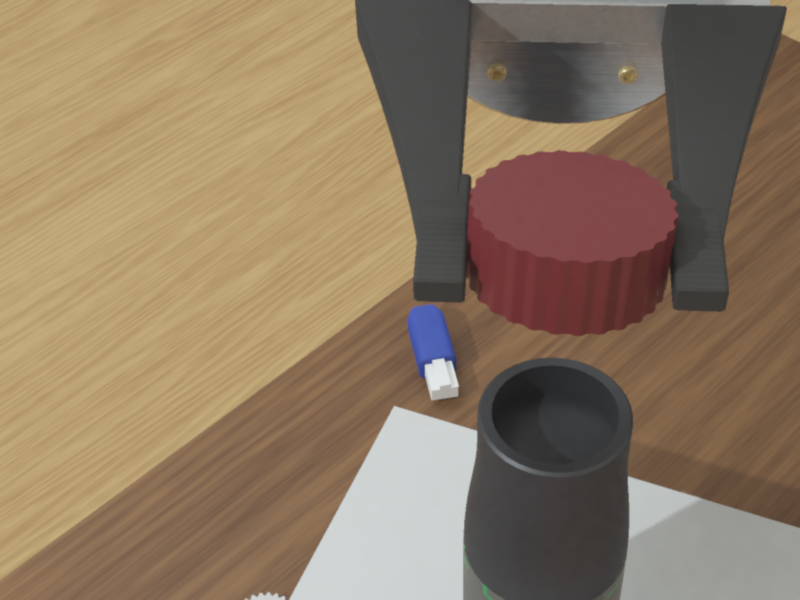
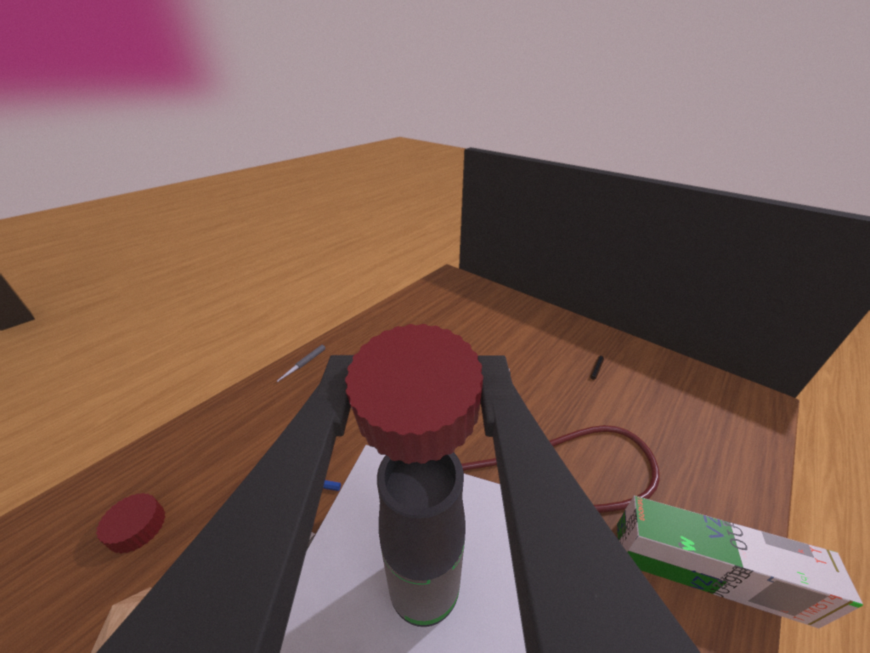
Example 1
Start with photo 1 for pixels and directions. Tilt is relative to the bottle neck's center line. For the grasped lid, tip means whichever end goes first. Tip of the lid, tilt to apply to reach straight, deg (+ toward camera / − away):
-9°
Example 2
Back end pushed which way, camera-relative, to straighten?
Toward the camera.
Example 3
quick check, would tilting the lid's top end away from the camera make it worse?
yes
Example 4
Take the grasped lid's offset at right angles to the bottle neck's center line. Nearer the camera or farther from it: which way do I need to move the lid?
Nearer the camera.
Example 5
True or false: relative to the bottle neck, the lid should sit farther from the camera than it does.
False
